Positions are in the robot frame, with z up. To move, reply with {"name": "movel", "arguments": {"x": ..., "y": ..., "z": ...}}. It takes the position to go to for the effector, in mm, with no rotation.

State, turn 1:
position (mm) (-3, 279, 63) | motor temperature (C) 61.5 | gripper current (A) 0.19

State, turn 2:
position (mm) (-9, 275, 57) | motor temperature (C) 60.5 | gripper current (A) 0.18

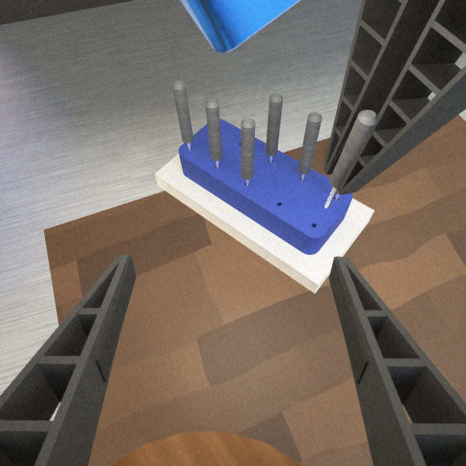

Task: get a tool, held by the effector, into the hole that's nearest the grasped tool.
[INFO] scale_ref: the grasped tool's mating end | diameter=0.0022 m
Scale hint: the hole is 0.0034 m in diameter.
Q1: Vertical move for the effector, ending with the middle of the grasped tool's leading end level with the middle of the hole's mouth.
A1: {"name": "movel", "arguments": {"x": -9, "y": 275, "z": 27}}
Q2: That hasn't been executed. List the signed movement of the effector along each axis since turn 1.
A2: (-6, -4, -6)
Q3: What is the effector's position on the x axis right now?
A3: -9
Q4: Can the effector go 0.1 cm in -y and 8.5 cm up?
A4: {"name": "movel", "arguments": {"x": -9, "y": 274, "z": 142}}
